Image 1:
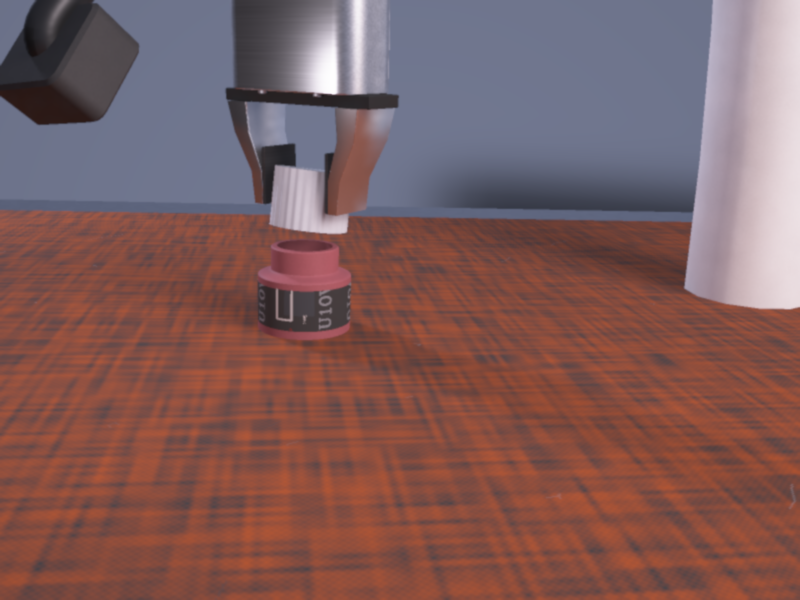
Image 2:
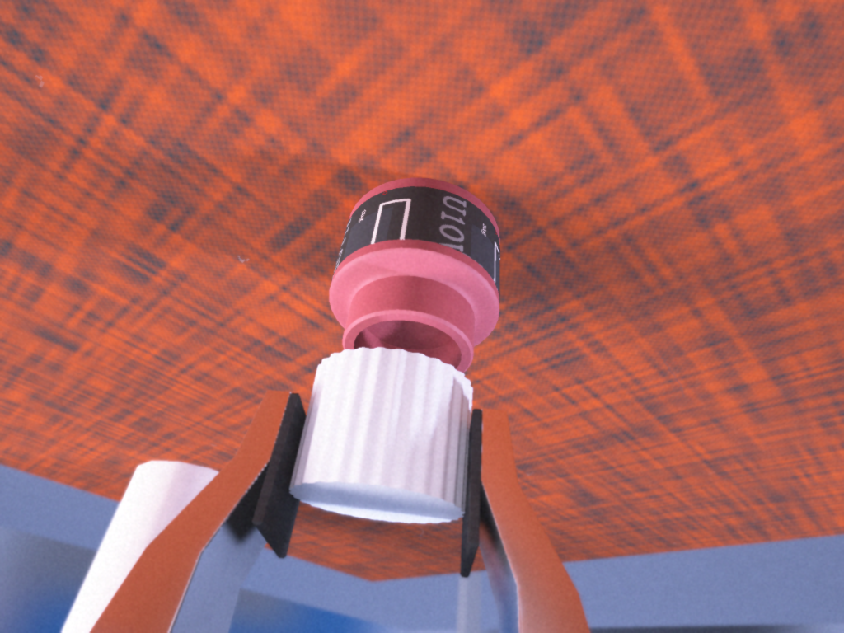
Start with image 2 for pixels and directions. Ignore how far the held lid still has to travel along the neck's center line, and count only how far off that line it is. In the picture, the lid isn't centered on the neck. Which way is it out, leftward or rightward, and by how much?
Leftward, 2.0 mm
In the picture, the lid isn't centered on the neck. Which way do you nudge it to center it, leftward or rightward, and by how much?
Rightward, 2.0 mm
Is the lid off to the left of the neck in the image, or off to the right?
It's off to the left.
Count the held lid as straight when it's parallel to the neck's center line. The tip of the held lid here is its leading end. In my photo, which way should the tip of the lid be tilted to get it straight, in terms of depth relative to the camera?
Away from the camera
